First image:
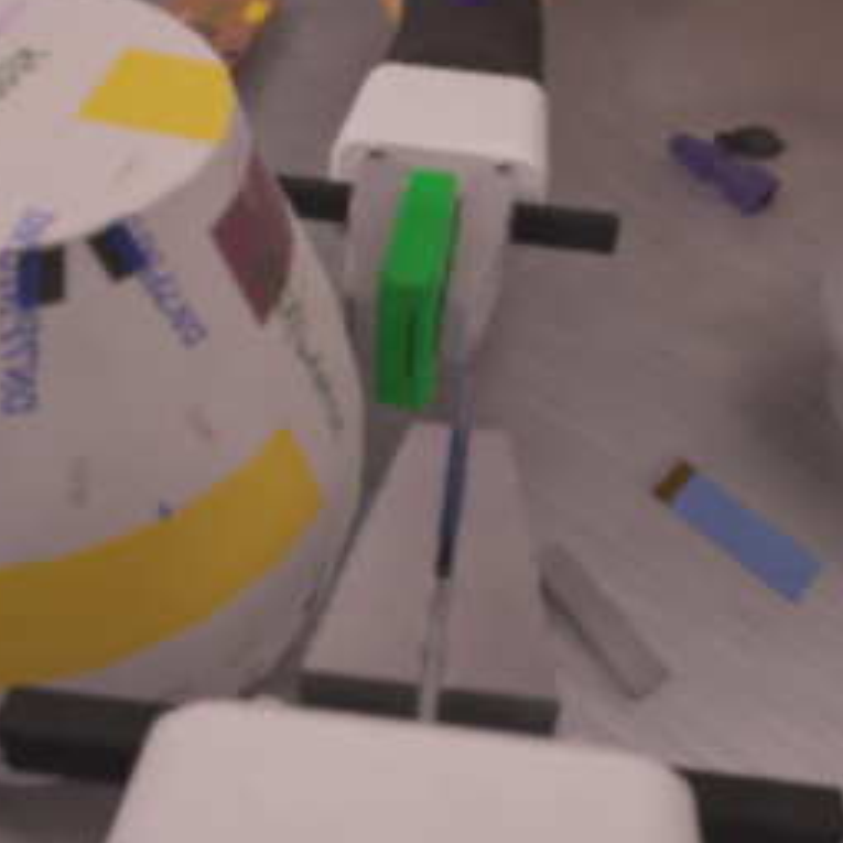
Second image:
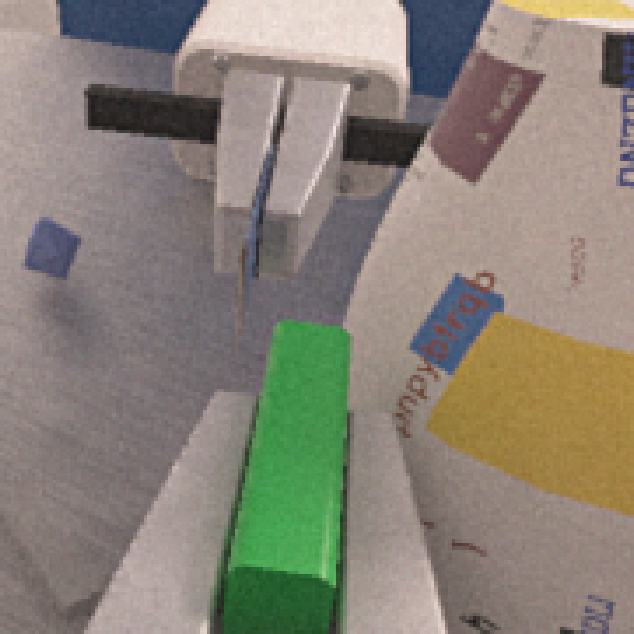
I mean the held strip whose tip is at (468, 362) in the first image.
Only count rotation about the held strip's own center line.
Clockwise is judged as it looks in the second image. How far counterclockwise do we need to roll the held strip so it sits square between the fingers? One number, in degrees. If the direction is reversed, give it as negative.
-1.3
